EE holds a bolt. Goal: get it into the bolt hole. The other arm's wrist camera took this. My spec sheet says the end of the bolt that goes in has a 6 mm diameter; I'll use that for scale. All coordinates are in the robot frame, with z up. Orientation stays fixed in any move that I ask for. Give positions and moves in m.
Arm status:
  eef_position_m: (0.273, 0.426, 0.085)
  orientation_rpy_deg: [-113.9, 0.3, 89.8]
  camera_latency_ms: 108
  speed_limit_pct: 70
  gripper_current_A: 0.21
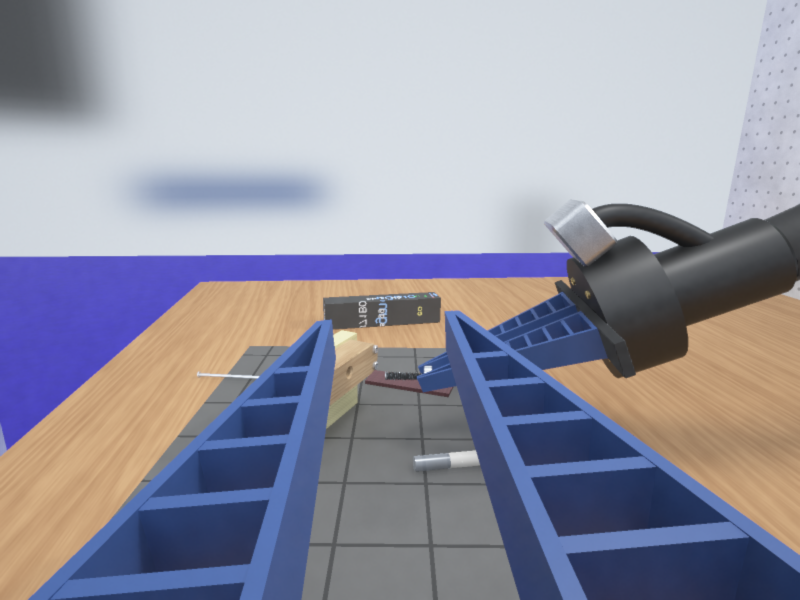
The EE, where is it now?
(0.273, 0.426, 0.085)

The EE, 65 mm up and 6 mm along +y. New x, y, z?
(0.273, 0.432, 0.150)
